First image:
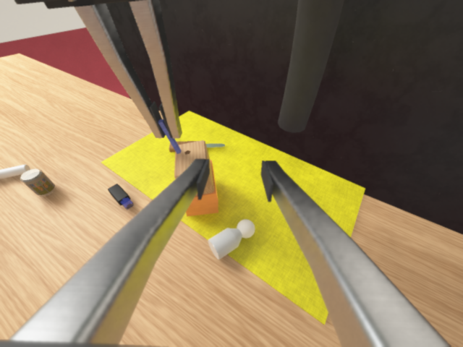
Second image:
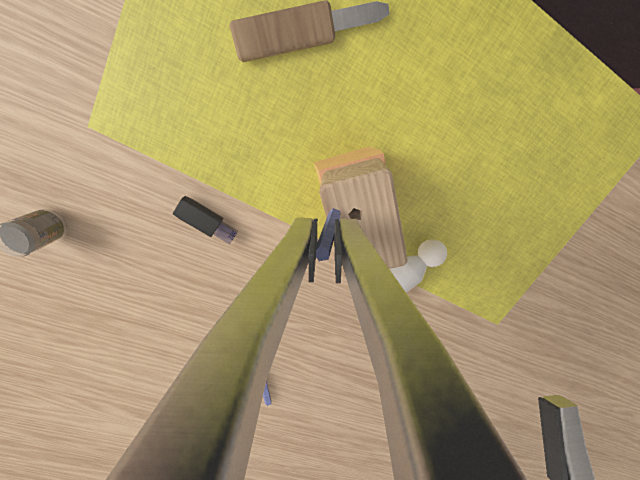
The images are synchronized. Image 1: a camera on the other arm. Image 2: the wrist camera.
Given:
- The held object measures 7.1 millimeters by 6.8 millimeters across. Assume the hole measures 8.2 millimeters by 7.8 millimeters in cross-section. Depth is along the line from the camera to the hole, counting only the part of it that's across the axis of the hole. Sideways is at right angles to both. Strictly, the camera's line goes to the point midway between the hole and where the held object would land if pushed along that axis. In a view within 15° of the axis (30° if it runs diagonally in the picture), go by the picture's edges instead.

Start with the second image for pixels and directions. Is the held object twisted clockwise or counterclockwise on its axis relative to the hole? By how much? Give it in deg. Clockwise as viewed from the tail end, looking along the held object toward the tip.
0°
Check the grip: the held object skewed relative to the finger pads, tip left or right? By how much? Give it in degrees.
7° right
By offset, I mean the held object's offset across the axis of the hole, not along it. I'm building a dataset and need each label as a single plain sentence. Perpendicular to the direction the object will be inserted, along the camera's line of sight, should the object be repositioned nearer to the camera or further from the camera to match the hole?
It should be repositioned further from the camera.
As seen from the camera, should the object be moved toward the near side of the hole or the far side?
far
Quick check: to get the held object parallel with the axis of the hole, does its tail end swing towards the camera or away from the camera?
towards
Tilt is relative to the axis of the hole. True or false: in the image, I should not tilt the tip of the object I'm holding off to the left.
False
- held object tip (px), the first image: [178, 151]
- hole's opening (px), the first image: [187, 152]
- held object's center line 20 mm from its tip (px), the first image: [171, 140]
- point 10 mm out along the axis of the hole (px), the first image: [185, 146]
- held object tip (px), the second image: [334, 214]
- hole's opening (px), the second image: [355, 214]
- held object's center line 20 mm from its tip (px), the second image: [330, 228]
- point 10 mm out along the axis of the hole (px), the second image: [356, 221]
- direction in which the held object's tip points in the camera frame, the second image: [0.16, -0.43, 0.89]
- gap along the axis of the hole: 0.5 mm
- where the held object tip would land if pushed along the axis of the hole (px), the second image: [334, 213]
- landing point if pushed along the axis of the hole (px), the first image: [178, 152]
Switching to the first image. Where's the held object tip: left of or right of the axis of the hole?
left
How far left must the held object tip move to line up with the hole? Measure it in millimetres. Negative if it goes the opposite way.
-9.9
